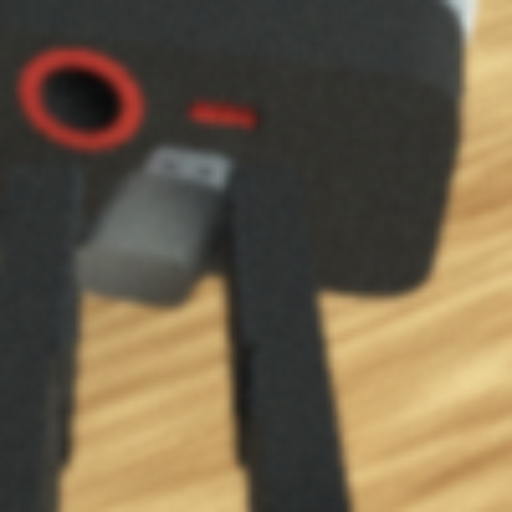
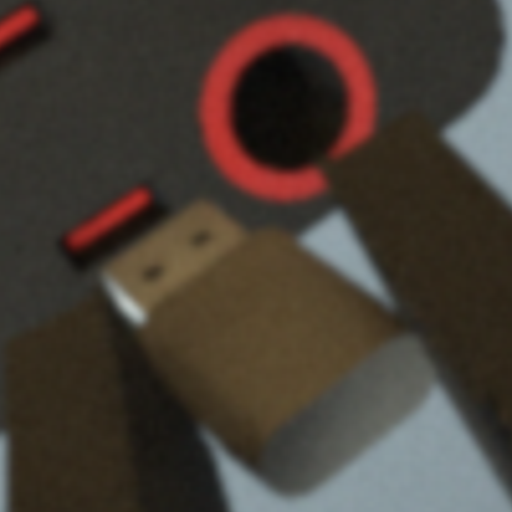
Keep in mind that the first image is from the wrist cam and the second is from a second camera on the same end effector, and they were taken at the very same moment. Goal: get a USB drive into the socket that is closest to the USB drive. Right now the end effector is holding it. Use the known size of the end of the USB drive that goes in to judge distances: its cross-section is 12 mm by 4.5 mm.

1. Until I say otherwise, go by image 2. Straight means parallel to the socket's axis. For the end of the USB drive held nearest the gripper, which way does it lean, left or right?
right
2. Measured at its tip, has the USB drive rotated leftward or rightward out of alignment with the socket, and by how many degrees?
Leftward, 12.0°
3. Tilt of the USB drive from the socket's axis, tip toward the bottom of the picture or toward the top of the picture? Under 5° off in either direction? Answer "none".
up
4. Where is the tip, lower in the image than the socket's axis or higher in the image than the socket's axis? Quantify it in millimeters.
0 mm
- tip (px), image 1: (195, 166)
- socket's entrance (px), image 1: (221, 117)
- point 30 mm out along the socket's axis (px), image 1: (186, 251)
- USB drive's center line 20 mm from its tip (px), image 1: (160, 228)
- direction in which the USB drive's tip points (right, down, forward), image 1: [0.27, -0.48, 0.83]
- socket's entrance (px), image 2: (114, 226)
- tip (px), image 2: (161, 250)
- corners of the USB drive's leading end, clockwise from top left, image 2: (99, 269), (202, 196), (221, 231), (120, 303)
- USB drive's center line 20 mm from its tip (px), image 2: (263, 341)
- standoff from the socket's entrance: 13 mm
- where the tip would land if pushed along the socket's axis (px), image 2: (133, 224)
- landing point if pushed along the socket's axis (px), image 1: (210, 111)
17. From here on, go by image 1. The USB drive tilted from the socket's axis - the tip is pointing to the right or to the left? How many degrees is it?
6.9° right
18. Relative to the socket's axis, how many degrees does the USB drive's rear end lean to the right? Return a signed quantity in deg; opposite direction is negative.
-6.9
